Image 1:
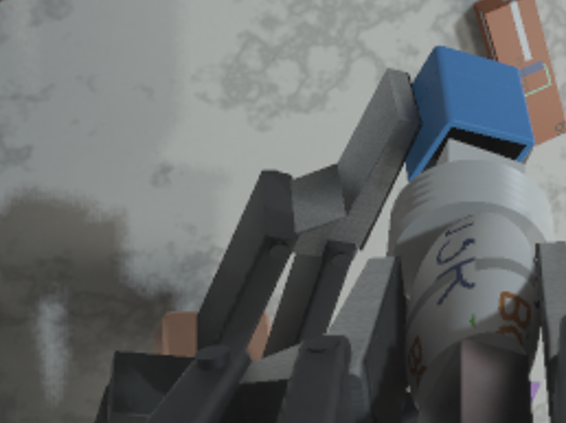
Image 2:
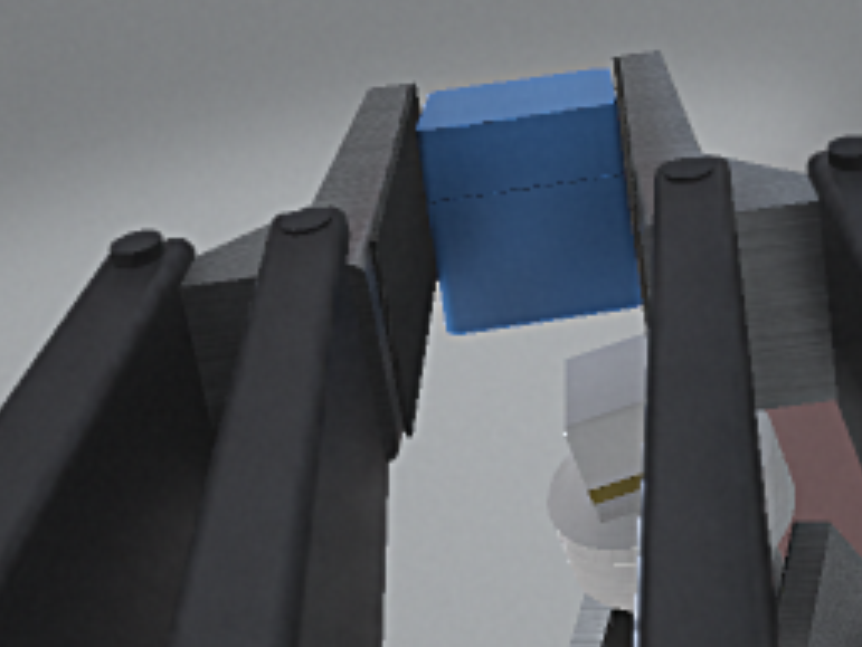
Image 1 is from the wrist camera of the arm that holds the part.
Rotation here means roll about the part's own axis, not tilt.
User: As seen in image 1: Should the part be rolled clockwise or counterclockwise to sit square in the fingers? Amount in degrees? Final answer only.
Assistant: 28 degrees counterclockwise

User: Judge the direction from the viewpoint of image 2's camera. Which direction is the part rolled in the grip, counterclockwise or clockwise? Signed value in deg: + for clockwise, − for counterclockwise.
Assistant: -28

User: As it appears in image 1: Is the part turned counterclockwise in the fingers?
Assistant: No

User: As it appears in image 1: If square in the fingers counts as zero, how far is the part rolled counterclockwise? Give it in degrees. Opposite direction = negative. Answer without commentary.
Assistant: -28
